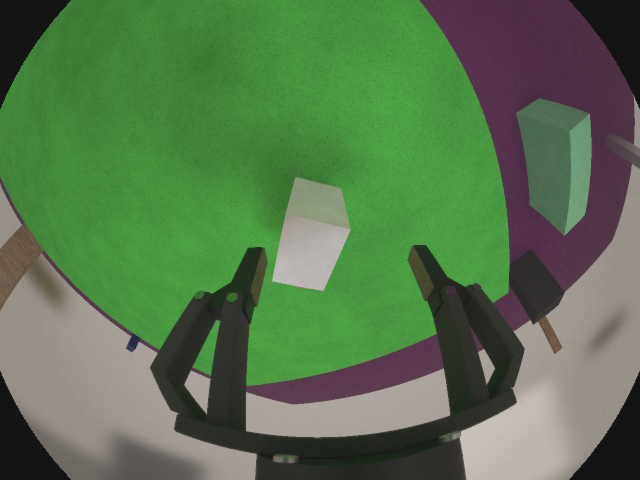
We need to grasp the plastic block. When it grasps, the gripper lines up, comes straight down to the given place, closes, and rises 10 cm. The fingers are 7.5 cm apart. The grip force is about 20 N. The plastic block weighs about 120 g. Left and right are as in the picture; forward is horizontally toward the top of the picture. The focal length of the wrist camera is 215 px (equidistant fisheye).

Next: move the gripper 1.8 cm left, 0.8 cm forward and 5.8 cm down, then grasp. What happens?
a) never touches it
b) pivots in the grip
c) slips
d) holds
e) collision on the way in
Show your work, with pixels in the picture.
Open fingertips: (256, 193) and (360, 191)
Their height above the table: 2.4 cm
Way in: clear.
The fingers overlap it by 3.6 cm from their tips.
They meet a corner or a slope.
That's too steep for friction to hold.
Answer: c
